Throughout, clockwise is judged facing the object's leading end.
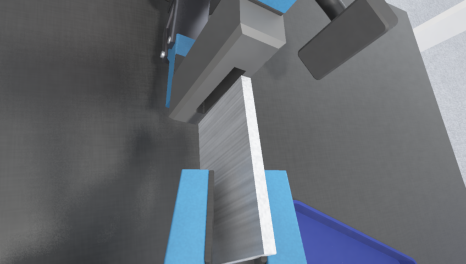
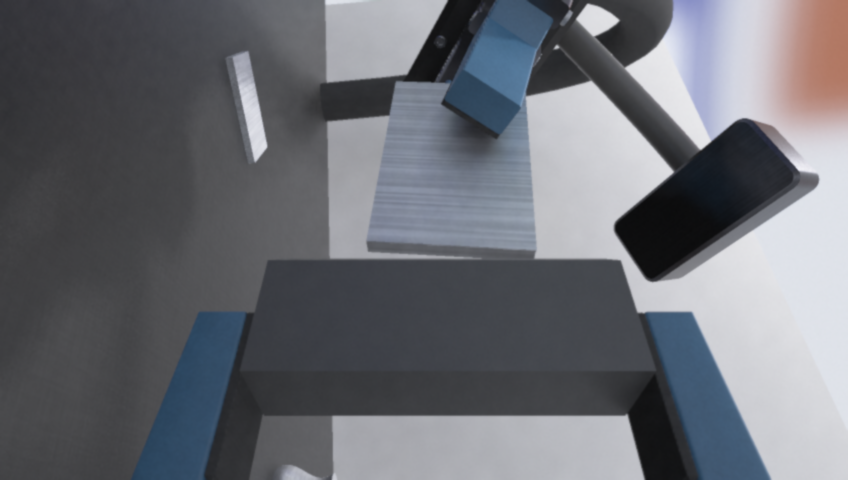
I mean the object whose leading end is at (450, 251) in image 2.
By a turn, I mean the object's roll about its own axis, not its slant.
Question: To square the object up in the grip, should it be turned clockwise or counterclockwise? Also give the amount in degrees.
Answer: 28° clockwise
